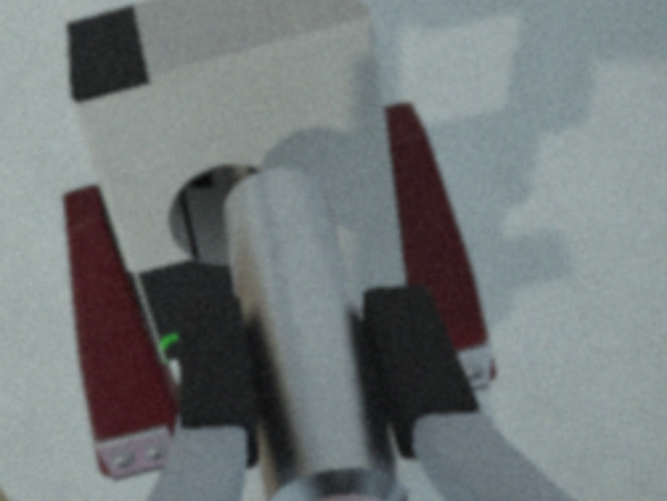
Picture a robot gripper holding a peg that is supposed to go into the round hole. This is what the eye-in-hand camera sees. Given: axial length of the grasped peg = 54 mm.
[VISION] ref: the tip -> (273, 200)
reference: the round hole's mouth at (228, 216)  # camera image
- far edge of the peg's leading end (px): (282, 226)
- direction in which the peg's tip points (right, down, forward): [-0.05, -0.68, 0.73]
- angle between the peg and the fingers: 12°

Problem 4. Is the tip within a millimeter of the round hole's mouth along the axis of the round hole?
no
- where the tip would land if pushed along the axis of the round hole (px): (259, 163)
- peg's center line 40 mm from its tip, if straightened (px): (343, 383)
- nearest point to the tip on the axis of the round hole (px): (240, 255)

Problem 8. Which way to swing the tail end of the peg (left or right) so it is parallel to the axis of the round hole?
right

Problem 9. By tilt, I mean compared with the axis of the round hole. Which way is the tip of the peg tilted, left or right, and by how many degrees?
Right, 6 degrees

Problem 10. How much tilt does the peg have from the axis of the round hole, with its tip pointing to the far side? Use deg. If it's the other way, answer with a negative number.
-8

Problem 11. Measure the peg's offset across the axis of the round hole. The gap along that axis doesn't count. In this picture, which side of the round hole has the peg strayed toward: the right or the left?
It has strayed toward the right.

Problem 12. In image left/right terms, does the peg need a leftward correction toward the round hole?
Yes

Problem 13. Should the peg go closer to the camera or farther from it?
Farther
